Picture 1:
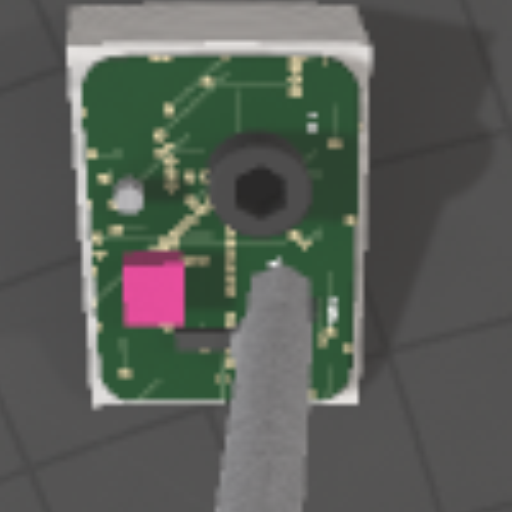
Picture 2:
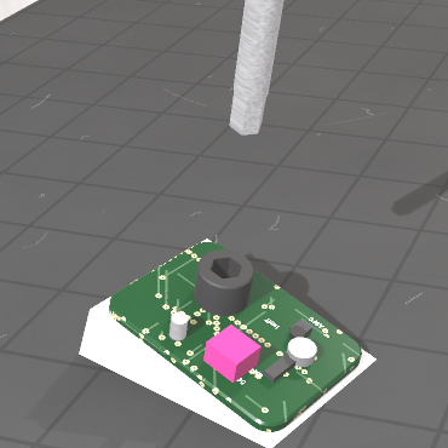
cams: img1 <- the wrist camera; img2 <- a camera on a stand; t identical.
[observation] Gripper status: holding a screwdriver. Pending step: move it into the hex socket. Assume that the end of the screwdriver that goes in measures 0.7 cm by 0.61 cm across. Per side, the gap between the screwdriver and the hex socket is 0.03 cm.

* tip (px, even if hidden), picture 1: (280, 290)
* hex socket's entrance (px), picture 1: (261, 192)
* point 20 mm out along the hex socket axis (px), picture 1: (272, 236)
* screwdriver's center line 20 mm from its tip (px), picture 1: (273, 372)
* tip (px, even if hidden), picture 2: (245, 125)
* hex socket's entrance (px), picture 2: (226, 267)
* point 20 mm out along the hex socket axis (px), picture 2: (236, 202)
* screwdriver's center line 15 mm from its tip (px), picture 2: (253, 70)
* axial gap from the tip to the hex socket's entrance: 41.2 mm
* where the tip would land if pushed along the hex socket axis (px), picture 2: (223, 268)
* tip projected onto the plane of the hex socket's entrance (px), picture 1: (256, 189)
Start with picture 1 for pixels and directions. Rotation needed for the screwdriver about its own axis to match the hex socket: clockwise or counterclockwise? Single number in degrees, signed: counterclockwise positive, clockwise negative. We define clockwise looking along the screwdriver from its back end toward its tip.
0
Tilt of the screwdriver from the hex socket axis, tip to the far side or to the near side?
near side
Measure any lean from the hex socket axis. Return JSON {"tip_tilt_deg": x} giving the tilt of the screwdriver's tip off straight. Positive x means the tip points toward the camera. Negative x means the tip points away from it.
{"tip_tilt_deg": 3}
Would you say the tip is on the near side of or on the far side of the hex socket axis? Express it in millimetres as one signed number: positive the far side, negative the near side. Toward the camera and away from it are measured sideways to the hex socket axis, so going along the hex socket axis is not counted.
-0.5
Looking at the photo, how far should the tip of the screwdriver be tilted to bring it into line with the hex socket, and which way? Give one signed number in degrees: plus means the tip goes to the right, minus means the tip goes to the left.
-7°
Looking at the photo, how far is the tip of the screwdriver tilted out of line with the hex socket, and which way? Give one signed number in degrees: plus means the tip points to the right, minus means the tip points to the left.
7°
